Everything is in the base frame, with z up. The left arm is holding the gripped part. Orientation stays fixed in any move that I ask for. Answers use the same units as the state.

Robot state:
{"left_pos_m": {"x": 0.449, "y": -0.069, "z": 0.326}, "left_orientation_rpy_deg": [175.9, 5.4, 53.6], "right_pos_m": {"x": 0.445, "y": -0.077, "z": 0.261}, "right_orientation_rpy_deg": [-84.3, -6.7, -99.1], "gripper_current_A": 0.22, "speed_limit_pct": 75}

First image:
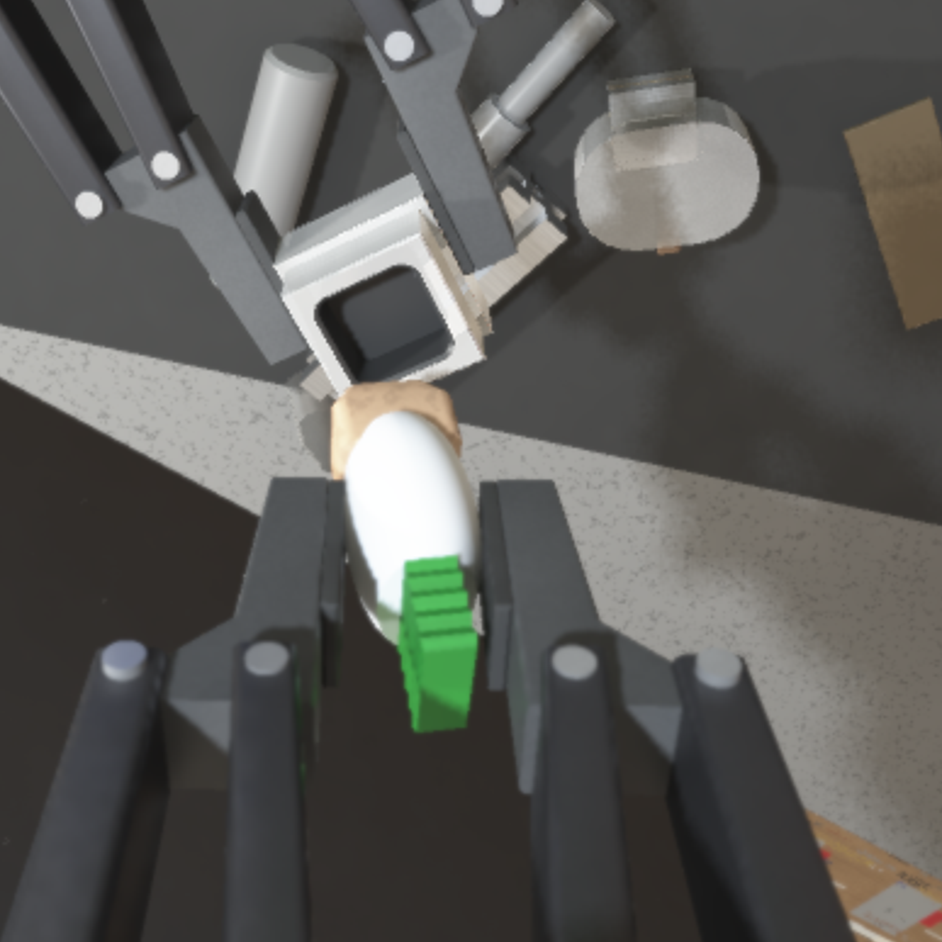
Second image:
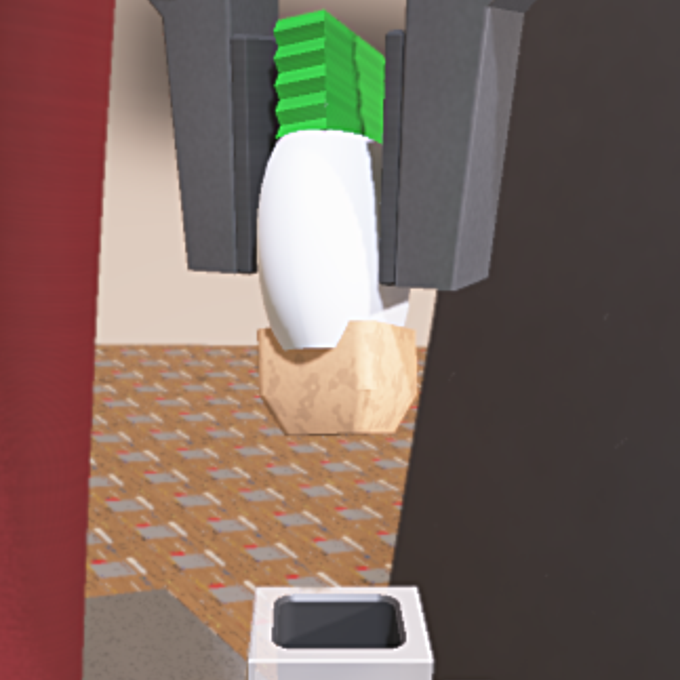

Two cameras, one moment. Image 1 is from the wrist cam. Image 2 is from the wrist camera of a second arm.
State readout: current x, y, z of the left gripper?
{"x": 0.449, "y": -0.069, "z": 0.326}
